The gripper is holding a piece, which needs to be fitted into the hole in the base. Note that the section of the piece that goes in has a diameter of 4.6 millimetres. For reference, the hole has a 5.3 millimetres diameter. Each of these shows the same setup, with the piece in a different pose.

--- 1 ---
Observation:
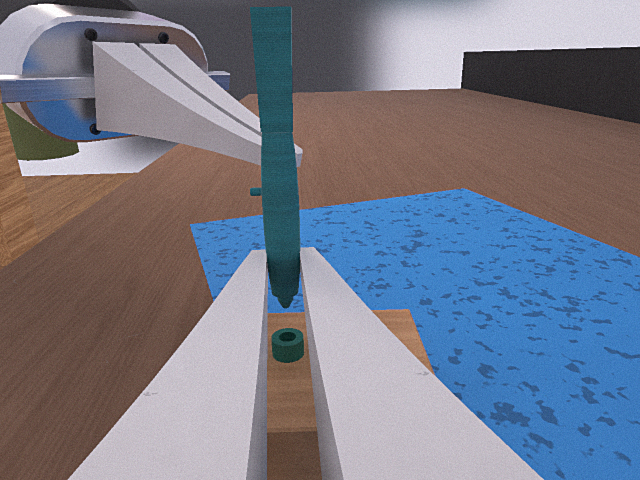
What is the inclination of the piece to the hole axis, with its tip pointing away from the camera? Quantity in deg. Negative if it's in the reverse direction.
0

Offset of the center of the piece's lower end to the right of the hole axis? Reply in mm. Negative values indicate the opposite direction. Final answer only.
0.0

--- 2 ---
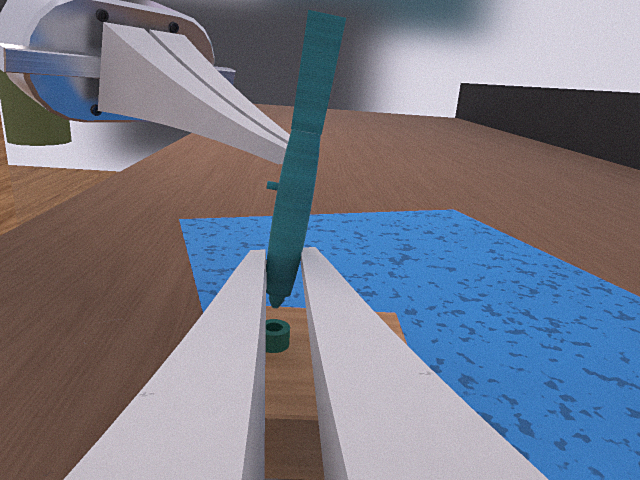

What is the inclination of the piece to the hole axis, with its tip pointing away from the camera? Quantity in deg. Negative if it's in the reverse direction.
-3

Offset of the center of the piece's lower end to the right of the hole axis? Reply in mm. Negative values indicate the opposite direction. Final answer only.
0.0

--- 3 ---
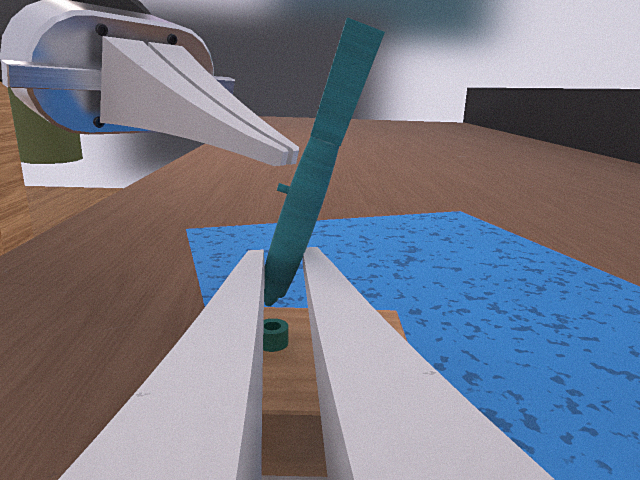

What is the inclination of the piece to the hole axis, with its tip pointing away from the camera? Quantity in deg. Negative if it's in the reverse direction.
6

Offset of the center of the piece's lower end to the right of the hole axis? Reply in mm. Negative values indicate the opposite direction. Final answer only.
-1.3
